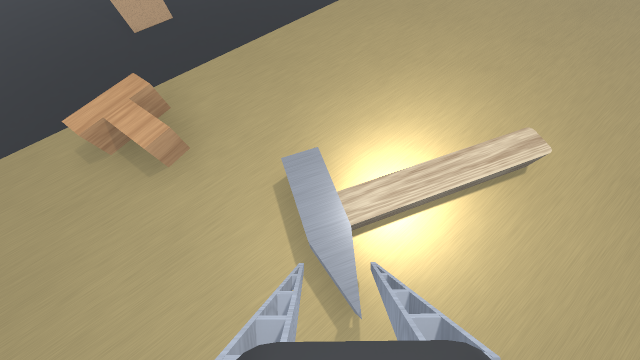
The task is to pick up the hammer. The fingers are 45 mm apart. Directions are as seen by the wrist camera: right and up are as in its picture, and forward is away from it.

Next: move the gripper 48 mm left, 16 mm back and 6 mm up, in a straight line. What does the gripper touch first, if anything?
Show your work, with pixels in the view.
Path of the gripper's tip: (337, 265) to (259, 265)
Height above the table: 25 mm to 42 mm
After 12 mm, a finger hits the hammer at (356, 273).
Answer: The hammer
